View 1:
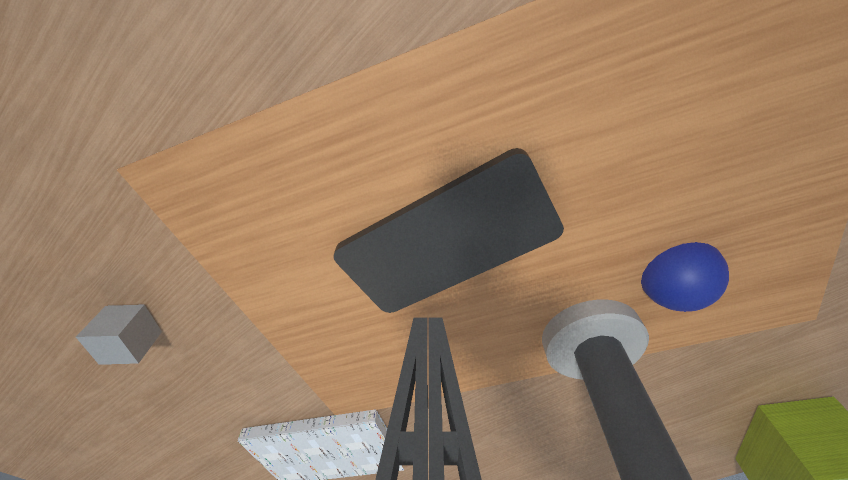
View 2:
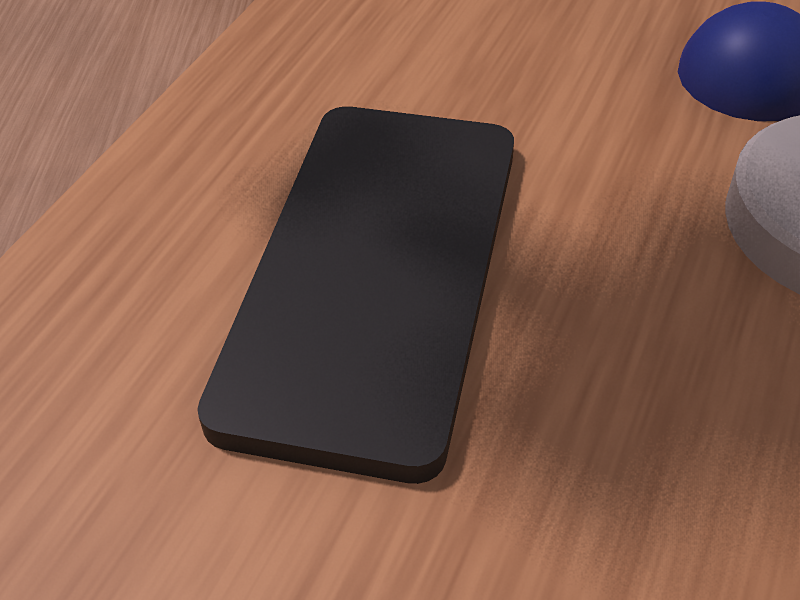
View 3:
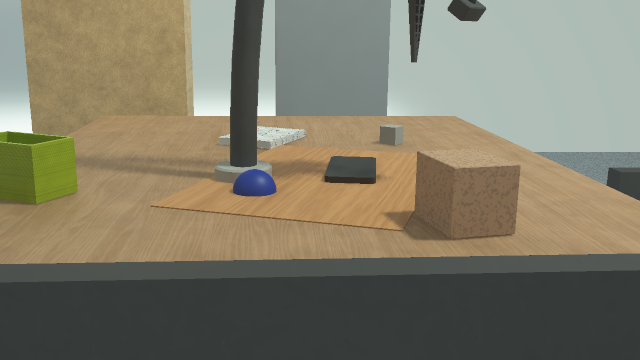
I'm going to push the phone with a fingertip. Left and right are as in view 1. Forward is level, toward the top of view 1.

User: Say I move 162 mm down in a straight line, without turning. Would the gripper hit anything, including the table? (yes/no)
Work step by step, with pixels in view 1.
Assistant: Path of the gripper's tip: (428, 326) to (427, 119)
Height above the table: 181 mm to 19 mm
Nothing is in the way.
Answer: no
